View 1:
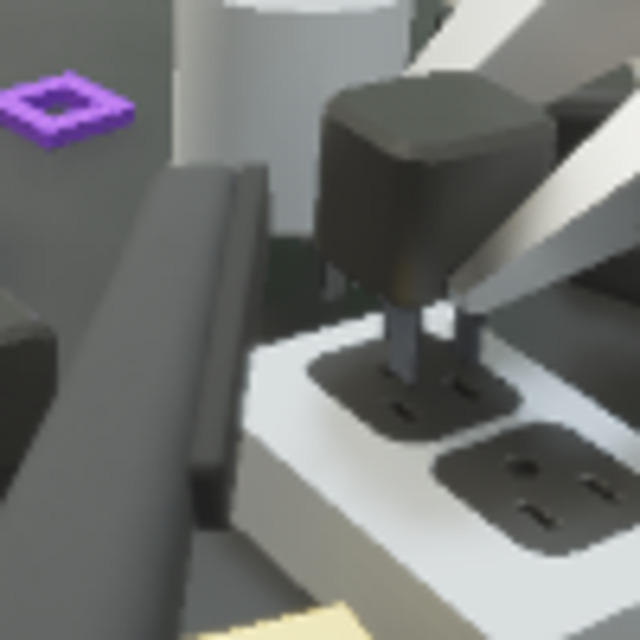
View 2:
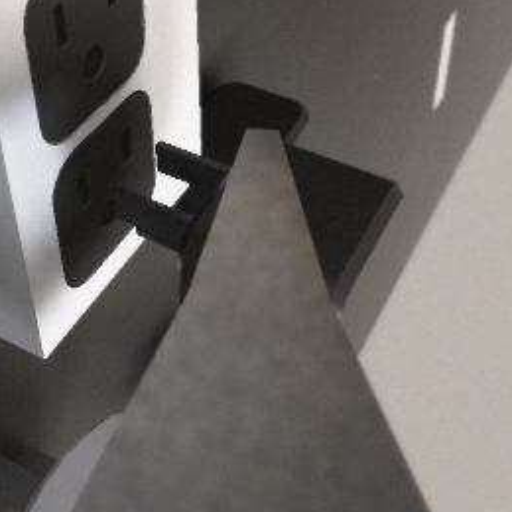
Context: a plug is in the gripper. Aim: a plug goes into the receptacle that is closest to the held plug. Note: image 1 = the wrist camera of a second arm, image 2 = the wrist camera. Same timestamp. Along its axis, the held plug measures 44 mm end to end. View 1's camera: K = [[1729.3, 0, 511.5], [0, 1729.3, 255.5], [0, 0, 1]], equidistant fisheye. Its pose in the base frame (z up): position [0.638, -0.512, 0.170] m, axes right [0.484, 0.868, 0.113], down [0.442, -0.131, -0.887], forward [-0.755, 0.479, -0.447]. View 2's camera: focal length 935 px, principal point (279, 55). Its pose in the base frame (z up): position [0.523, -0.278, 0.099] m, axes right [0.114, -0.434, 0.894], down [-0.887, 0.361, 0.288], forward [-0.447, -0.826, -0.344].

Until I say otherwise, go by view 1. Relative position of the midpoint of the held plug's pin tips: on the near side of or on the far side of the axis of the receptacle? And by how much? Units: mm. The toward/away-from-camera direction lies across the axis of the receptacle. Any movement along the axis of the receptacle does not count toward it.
0.3 mm to the near side

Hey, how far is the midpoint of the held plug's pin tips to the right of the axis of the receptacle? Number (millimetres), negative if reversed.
-0.3
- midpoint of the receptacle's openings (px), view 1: (413, 383)
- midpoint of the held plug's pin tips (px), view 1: (414, 353)
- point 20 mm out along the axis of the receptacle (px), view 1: (424, 276)
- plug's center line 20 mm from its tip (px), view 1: (426, 243)
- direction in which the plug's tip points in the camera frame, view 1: [-0.12, 0.89, 0.45]
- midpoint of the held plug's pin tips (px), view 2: (139, 198)
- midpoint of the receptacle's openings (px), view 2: (109, 188)
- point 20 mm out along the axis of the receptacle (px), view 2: (207, 228)
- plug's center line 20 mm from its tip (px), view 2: (239, 239)
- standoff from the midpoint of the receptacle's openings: 6.0 mm
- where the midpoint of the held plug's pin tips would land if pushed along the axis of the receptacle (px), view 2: (110, 187)
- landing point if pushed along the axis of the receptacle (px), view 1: (411, 384)
